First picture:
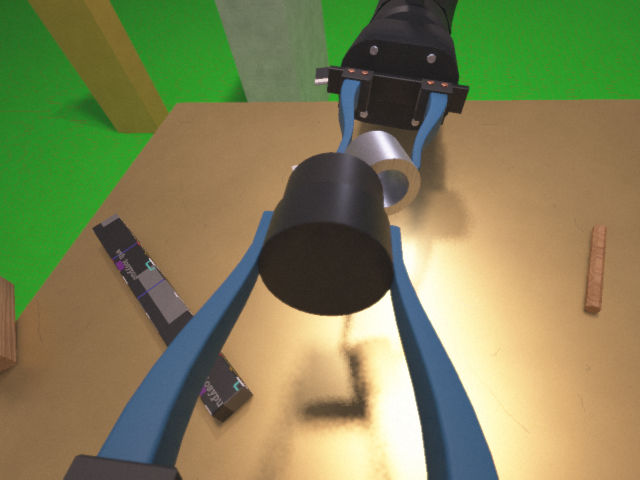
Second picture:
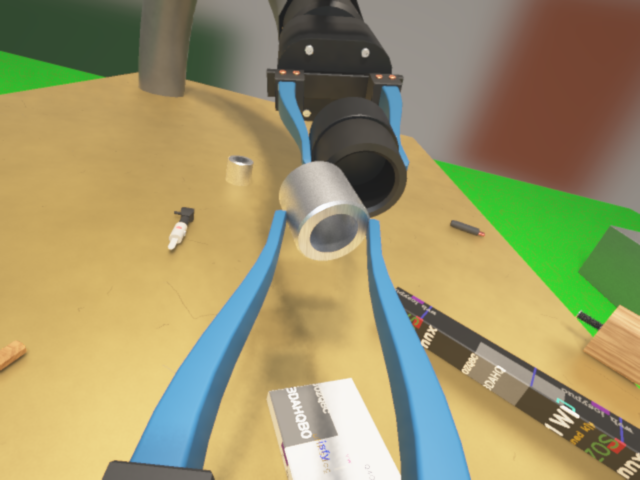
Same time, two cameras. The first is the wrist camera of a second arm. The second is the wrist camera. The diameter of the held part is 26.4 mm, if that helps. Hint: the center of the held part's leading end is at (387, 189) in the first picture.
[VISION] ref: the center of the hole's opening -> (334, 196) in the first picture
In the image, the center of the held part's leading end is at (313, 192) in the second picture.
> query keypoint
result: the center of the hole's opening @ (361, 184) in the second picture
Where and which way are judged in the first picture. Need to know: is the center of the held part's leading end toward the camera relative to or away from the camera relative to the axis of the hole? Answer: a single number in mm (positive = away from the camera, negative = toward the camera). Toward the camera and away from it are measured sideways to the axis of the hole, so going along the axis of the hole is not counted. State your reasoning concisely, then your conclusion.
The first picture: leading end at (387, 189), hole at (334, 196)
The second picture: leading end at (313, 192), hole at (361, 184)
Let g be the gap along the axis, d the offset away from the first picture's camera, and s the offset to the right in the first picture
s ≈ 19.8 mm
In the first picture it looks 5.2 mm out along the axis: 0.56 g - 0.82 d + 0.11 s = 5.2
In the second picture it looks -2.2 mm out along the axis: 0.58 g + 0.72 d - 0.38 s = -2.2
Solving: g = 7.4 mm, d = 1.4 mm
=> +1.4
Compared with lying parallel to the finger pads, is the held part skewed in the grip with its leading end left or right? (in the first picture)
right
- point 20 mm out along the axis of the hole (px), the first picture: (337, 169)
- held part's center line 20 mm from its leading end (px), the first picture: (373, 163)
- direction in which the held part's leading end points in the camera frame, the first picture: [0.15, 0.65, -0.75]
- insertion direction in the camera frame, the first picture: [-0.10, 0.65, -0.75]
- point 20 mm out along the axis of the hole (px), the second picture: (370, 216)
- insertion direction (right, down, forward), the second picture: [-0.06, -0.67, 0.74]
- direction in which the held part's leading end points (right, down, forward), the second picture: [-0.30, -0.67, 0.68]
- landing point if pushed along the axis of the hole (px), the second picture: (312, 181)
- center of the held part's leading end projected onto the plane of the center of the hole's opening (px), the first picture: (388, 200)
